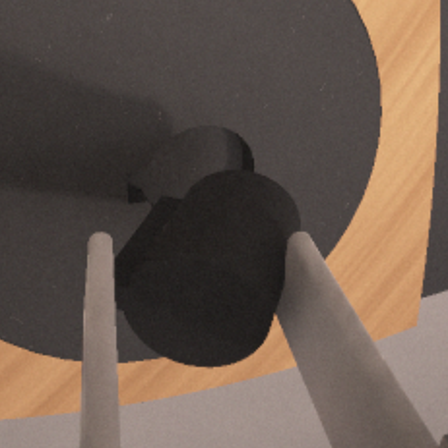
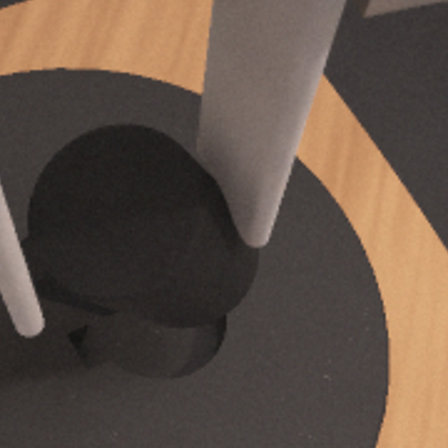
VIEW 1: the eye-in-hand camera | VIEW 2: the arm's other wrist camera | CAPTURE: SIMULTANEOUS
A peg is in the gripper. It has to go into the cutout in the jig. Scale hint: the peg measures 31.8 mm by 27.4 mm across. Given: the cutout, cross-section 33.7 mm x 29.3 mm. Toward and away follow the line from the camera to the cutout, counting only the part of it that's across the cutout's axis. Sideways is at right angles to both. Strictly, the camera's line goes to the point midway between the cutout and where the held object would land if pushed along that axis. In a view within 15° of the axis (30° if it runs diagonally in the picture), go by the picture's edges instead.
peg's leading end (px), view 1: (239, 221)
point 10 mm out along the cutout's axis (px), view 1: (213, 192)
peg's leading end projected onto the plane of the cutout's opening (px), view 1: (202, 177)
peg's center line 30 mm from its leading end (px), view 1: (204, 294)
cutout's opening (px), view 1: (200, 177)
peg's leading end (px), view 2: (185, 255)
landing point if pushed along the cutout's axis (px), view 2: (160, 314)
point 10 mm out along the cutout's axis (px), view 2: (166, 293)
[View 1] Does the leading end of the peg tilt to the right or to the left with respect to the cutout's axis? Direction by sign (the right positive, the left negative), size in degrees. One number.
28
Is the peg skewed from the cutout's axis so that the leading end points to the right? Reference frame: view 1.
yes
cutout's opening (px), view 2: (157, 314)
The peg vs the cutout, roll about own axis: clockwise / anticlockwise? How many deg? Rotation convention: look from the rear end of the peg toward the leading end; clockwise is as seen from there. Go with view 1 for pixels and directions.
clockwise, 6°
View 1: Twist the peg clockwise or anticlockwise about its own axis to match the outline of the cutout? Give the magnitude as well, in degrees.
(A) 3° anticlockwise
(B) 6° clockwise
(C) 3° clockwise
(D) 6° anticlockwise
D
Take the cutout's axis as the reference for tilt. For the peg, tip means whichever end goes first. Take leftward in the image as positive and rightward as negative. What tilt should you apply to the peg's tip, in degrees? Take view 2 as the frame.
20°
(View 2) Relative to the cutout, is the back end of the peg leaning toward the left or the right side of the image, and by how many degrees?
Toward the left side, 20 degrees
